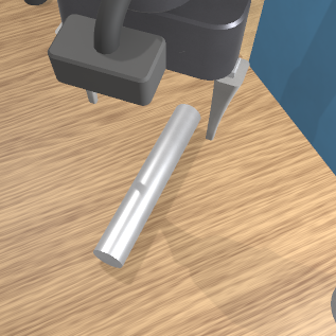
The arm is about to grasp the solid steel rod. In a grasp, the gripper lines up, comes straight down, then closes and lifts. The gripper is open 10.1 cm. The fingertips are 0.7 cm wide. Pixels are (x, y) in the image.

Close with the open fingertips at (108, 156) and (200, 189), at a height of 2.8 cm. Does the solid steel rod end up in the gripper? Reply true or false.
false
